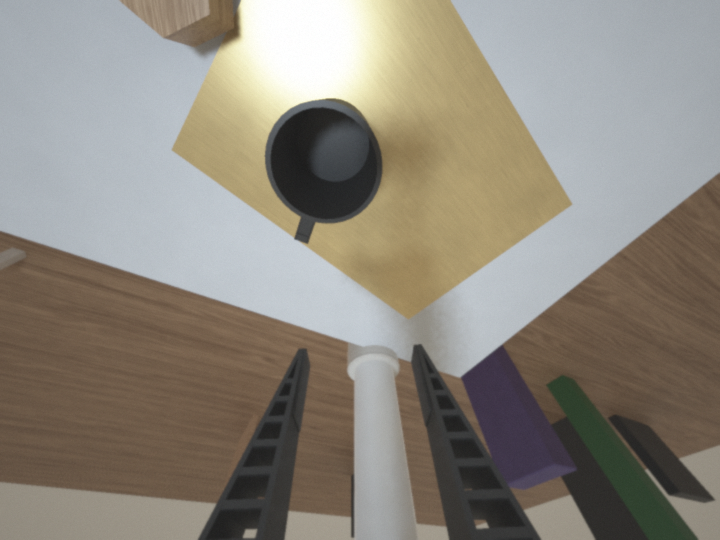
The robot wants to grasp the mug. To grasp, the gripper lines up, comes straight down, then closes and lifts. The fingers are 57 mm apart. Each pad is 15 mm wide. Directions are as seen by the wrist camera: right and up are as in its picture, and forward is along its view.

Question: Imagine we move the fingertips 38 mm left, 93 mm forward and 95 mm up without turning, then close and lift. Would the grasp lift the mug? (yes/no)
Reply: yes

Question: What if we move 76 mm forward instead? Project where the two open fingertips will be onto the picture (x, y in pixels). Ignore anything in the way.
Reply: (326, 326) and (393, 324)

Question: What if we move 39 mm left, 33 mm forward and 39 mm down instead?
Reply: (261, 397) and (345, 394)

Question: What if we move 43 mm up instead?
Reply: (308, 279) and (412, 276)

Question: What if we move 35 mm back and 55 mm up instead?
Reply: (291, 252) and (429, 248)

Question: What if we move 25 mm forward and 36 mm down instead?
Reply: (316, 399) and (404, 396)

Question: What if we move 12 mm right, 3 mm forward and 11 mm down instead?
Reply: (330, 375) and (431, 371)

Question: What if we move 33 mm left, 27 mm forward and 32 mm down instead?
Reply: (267, 391) and (354, 388)

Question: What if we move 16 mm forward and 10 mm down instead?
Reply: (314, 363) and (406, 360)
